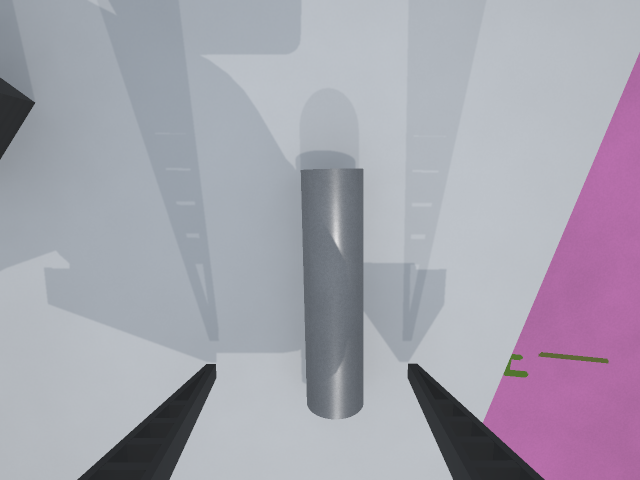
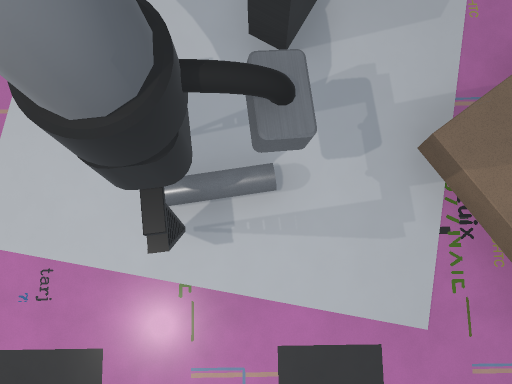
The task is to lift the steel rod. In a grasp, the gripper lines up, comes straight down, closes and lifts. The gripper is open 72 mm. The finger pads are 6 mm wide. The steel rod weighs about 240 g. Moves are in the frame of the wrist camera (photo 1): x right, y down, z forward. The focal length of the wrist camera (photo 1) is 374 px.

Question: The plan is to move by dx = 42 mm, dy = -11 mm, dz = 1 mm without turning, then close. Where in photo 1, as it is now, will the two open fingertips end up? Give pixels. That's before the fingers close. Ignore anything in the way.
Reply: (328, 341) and (517, 341)

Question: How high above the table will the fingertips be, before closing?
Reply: 6 mm

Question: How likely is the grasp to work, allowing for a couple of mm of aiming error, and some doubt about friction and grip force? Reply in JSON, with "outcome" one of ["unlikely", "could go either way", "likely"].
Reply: {"outcome": "unlikely"}

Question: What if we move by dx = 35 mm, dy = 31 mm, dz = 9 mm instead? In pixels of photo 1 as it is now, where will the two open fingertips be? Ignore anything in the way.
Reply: (311, 441) and (490, 440)
